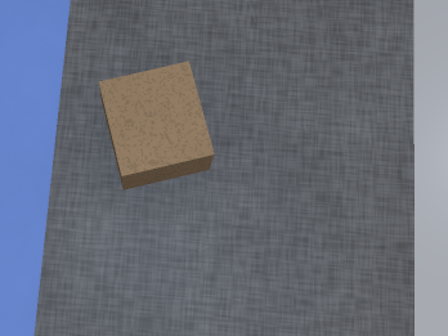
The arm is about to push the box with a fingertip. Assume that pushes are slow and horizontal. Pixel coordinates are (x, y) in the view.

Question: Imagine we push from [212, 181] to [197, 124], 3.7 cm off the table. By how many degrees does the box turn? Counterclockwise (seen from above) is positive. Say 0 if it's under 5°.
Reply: 32

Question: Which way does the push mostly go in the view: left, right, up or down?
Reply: up
